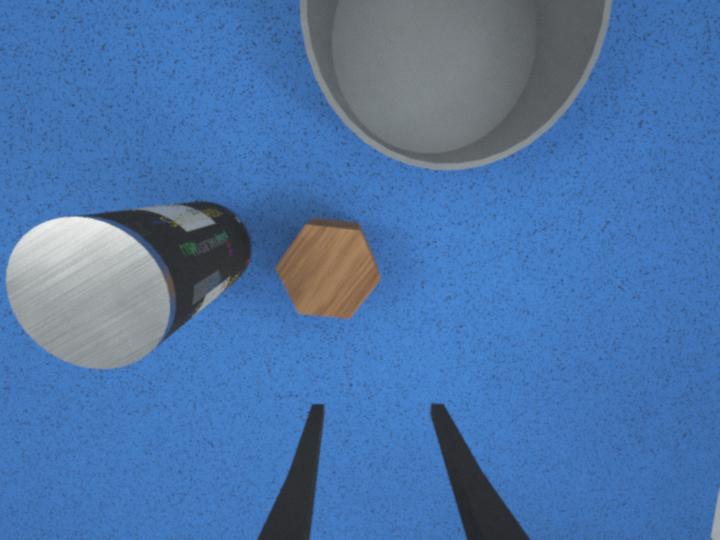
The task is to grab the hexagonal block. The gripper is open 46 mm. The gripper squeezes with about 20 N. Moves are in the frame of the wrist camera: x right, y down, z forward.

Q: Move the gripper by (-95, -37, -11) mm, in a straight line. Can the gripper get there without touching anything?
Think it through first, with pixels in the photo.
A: Path of the gripper's tip: (377, 408) to (143, 326)
Height above the table: 129 mm to 129 mm
Nothing is in the way.
Answer: Yes
